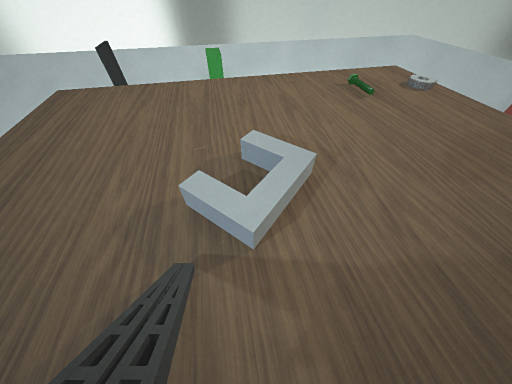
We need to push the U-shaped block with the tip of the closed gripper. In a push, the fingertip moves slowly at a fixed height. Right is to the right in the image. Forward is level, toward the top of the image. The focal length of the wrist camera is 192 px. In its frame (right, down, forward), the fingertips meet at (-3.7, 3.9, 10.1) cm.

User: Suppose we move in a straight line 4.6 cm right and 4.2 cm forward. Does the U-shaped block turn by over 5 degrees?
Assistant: Yes

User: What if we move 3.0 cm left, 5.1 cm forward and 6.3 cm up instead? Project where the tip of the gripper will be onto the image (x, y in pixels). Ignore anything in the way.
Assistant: (108, 102)

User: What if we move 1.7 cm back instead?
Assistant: (175, 303)

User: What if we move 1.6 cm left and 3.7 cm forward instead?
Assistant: (173, 209)
